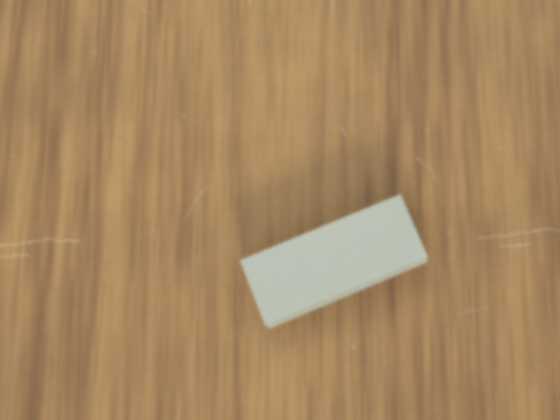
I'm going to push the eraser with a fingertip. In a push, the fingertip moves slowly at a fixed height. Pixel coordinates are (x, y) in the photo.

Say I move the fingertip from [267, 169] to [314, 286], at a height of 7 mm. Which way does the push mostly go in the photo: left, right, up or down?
down

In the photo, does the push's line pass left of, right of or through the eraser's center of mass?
Left of it

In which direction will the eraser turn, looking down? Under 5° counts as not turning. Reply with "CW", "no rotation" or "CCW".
CCW
